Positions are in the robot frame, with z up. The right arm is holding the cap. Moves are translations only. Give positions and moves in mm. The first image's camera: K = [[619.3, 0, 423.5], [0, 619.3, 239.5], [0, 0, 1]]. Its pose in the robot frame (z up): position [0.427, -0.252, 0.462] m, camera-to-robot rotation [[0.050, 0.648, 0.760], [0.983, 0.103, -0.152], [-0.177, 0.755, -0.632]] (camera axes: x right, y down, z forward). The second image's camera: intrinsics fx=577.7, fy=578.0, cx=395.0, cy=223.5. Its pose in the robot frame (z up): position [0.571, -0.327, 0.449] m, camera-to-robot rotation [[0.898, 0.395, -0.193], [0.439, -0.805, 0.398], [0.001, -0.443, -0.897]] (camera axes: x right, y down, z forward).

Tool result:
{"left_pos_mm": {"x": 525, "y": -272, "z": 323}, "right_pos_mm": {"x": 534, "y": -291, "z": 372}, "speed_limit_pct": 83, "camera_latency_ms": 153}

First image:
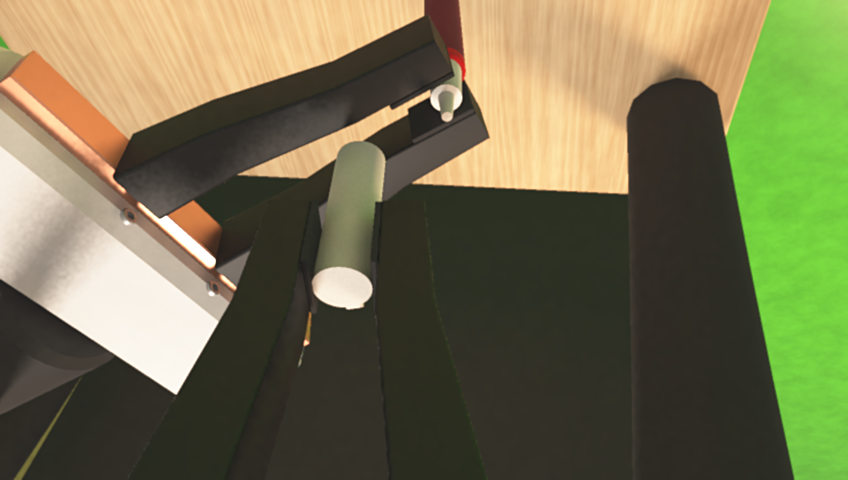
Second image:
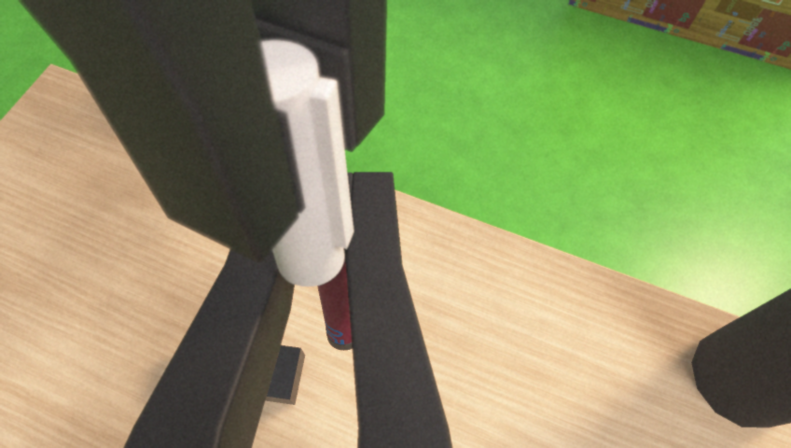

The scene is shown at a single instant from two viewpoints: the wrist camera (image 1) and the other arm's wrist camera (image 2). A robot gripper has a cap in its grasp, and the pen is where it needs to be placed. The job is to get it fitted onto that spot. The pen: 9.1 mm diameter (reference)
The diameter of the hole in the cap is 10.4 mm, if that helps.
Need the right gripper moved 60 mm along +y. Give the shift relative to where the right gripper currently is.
{"x": 0, "y": 60, "z": 0}
